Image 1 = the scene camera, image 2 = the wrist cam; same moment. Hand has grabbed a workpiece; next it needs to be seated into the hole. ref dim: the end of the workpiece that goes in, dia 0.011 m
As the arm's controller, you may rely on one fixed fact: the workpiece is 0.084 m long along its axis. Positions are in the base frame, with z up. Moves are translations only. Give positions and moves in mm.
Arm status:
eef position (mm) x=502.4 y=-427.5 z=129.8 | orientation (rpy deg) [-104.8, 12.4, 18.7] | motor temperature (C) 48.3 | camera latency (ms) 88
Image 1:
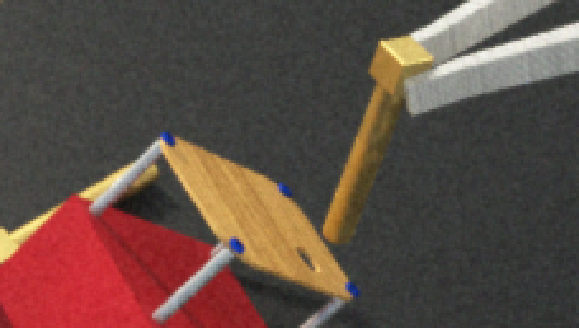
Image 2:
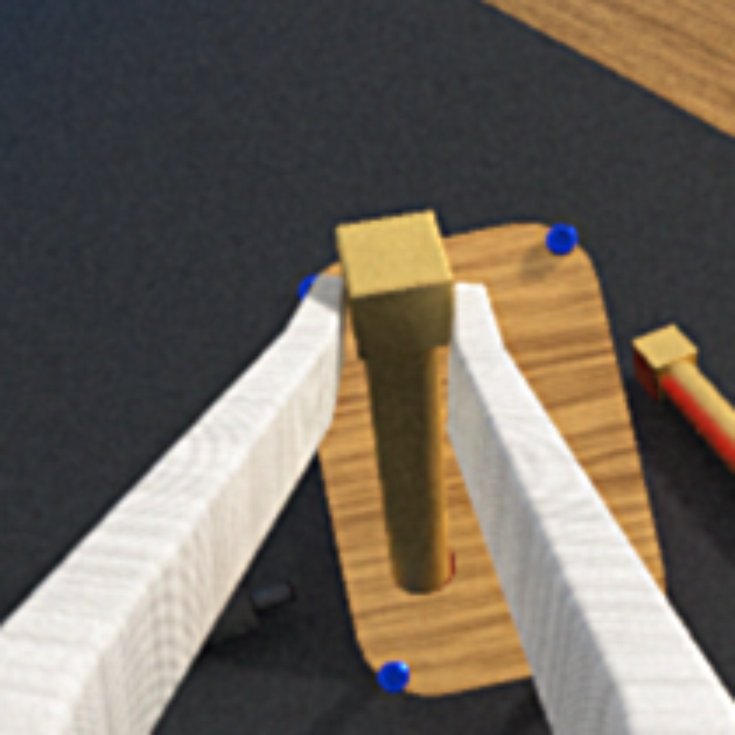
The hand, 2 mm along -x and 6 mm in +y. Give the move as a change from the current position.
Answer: x=-2.0 y=6.0 z=0.0
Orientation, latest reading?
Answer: [-104.8, 12.4, 18.7]
